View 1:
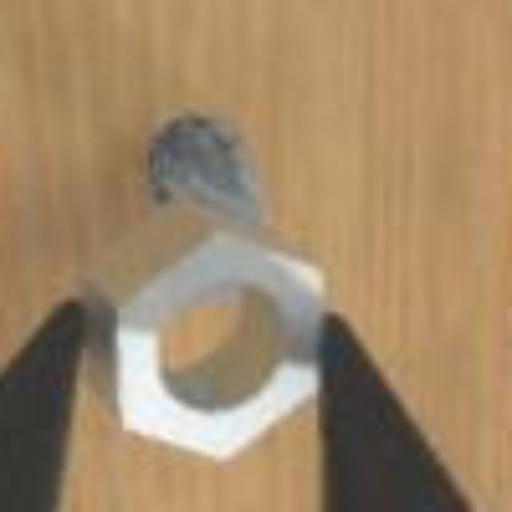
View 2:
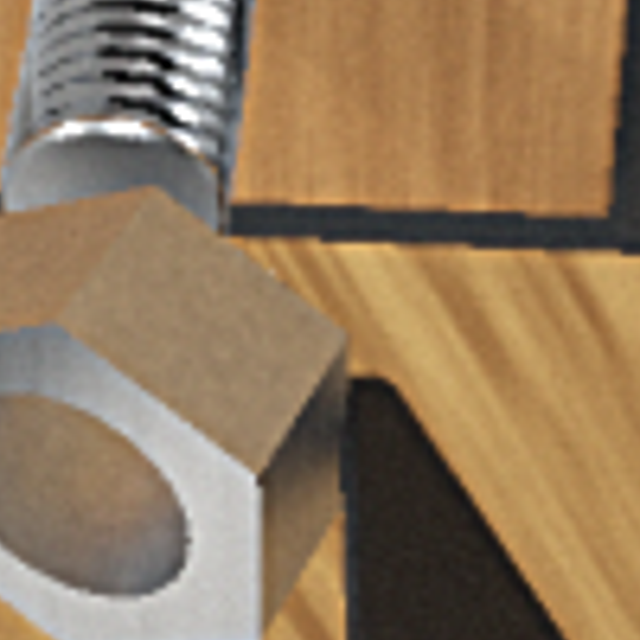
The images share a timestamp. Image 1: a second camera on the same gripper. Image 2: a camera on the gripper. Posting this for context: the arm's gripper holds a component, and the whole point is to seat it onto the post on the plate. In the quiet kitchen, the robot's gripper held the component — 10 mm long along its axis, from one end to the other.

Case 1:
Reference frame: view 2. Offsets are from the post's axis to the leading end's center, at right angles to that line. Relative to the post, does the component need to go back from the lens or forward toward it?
Back from the lens, 1.5 mm.

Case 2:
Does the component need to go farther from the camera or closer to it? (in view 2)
Farther from the camera, by 1.5 mm.

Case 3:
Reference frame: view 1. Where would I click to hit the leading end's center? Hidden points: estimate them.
(178, 306)

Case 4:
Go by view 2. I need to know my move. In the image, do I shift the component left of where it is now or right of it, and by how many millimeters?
Left of it, 3.5 mm

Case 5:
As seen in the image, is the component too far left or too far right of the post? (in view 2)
Too far right

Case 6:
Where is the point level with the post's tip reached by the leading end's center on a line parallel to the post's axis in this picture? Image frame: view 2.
(185, 199)

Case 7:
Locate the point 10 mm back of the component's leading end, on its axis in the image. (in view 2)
(68, 494)

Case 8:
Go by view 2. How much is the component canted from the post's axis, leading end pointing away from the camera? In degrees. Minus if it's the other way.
-2

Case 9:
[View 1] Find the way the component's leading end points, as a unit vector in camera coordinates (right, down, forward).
[-0.32, -0.35, 0.88]

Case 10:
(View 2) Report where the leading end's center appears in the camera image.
(163, 356)

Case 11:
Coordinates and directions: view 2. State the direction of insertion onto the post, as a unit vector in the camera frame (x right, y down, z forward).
[0.16, -0.70, 0.69]

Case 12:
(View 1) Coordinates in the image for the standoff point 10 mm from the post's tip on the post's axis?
(218, 290)

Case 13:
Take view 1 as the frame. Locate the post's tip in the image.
(212, 252)

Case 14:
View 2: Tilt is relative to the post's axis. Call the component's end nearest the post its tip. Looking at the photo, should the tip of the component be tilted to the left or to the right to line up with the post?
To the left.

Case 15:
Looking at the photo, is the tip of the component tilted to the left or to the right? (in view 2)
To the right.

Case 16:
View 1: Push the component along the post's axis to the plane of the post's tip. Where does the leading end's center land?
(175, 263)

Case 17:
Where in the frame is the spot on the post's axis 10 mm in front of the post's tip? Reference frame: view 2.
(89, 352)

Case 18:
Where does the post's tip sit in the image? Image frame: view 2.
(112, 211)
